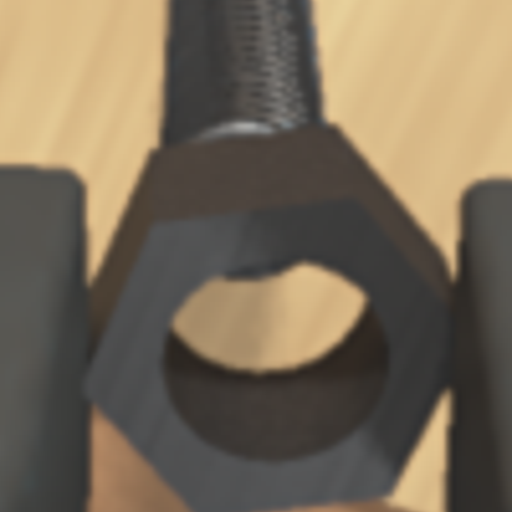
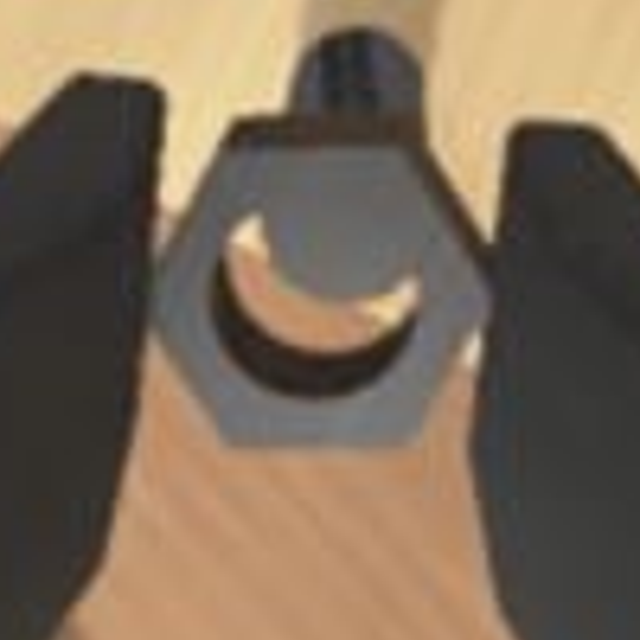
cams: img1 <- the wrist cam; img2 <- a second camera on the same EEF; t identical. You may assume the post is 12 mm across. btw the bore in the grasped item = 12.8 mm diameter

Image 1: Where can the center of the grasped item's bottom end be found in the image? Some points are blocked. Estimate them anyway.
(263, 277)

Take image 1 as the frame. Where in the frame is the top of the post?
(245, 206)

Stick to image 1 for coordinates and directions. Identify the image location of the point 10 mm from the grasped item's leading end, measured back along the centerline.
(275, 362)

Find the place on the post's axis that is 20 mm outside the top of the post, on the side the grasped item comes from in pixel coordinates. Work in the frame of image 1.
(249, 373)

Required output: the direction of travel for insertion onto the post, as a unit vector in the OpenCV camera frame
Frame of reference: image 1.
[0.05, -0.35, 0.93]

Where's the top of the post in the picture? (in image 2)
(344, 224)

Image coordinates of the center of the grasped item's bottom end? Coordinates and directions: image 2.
(326, 256)

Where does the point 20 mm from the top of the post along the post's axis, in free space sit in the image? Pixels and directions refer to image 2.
(336, 304)

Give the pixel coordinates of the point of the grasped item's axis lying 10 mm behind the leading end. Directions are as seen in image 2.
(312, 301)

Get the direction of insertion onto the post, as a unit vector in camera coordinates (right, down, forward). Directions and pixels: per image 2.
[0.03, -0.23, 0.97]

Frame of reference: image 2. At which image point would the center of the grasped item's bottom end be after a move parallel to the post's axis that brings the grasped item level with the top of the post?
(330, 222)

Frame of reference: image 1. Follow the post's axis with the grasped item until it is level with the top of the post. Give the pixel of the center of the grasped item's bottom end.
(260, 207)

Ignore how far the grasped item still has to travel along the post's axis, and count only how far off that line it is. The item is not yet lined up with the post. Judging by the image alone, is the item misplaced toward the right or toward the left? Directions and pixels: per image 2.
Toward the left

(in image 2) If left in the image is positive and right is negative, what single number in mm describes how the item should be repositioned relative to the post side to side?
-1.0 mm
